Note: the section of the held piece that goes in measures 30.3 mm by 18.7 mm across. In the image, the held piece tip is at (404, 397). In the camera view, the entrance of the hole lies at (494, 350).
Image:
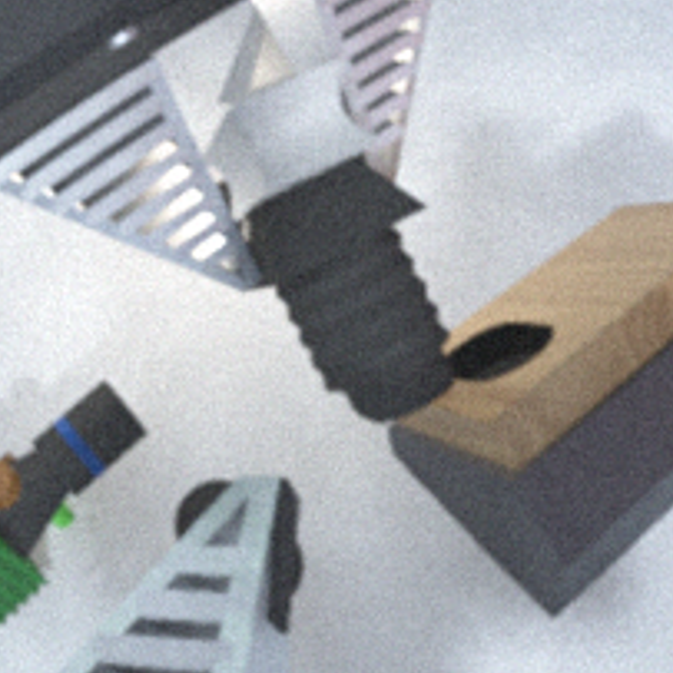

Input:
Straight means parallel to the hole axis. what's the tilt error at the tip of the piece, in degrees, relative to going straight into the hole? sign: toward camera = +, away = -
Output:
+6°

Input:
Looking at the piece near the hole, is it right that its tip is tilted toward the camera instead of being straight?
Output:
Yes

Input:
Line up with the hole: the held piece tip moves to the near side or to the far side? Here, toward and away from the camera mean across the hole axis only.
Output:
far side

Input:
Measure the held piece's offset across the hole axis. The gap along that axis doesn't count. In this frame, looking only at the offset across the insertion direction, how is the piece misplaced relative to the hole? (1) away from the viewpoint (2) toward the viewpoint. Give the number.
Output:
2

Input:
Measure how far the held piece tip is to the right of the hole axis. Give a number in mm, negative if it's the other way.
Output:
-20.6

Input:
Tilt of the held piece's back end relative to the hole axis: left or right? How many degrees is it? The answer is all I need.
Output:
right, 4°

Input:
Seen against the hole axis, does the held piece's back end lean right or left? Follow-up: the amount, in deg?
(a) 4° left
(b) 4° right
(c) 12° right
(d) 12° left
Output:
b

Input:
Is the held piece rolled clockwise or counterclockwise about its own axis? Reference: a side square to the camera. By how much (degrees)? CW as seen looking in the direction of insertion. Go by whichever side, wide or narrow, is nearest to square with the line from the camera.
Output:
counterclockwise, 14°
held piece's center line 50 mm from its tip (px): (290, 170)
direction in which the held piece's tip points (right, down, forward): [0.43, 0.88, 0.21]
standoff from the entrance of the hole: 3.4 mm
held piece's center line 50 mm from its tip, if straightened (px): (273, 179)
